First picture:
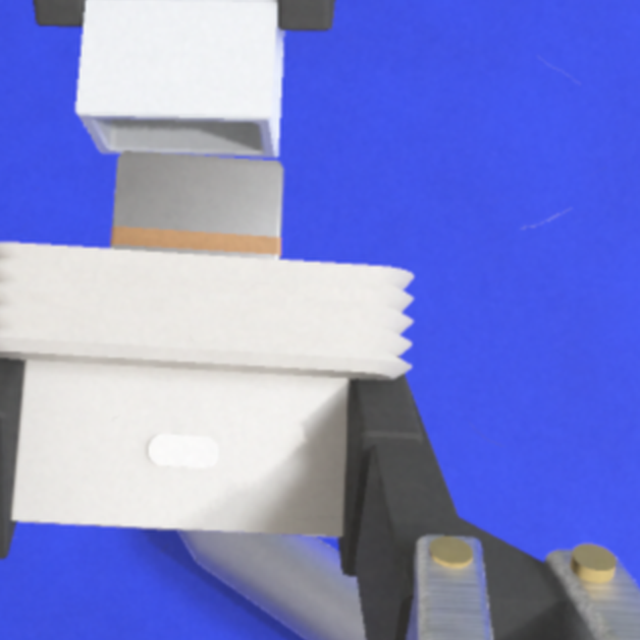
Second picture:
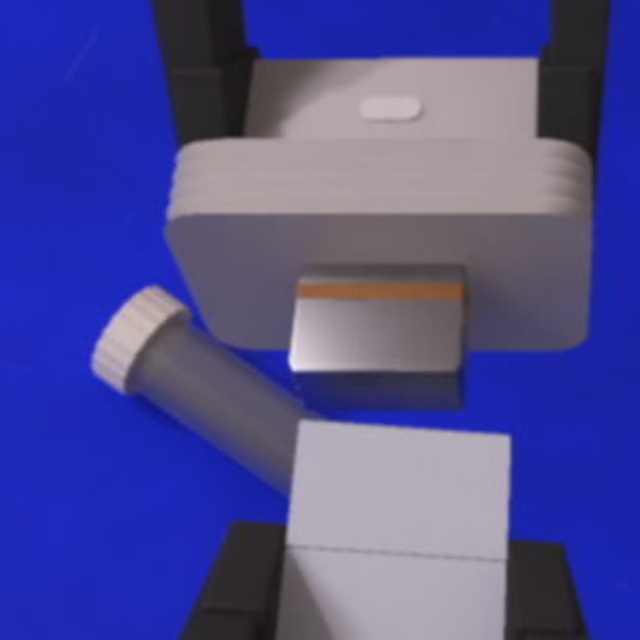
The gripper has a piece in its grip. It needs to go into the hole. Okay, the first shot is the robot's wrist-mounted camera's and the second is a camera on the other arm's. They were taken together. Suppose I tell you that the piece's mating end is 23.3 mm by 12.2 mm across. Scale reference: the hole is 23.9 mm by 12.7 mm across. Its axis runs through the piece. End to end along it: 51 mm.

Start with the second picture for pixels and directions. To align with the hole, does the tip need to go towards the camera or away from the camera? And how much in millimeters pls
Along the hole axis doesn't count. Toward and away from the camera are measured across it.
5.2 mm away
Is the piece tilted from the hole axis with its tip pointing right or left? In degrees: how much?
0 degrees
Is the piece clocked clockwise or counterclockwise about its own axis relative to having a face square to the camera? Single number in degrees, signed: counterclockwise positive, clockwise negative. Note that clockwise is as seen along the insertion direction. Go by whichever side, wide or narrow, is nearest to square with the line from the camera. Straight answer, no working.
-10
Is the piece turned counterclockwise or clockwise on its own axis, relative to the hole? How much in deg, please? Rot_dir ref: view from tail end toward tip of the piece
8 degrees clockwise
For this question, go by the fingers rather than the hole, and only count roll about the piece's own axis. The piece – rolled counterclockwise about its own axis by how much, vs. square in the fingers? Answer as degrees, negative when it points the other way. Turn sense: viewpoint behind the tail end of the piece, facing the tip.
0
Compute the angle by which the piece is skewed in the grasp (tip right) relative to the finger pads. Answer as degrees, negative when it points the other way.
0
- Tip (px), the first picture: (201,168)
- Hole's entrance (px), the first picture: (180,137)
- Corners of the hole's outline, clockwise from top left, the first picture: (93,119), (257,123), (263,153), (110,149)
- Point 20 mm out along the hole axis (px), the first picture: (171,266)
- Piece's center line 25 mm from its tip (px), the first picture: (190,338)
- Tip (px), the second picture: (378,391)
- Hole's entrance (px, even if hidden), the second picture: (403,453)
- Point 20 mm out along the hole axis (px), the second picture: (412,329)
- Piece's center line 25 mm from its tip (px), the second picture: (390,241)
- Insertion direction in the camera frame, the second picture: [-0.04, 0.92, -0.40]
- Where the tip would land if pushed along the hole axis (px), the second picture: (374,434)
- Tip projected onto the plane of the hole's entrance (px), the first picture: (203,125)
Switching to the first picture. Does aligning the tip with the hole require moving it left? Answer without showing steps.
Yes
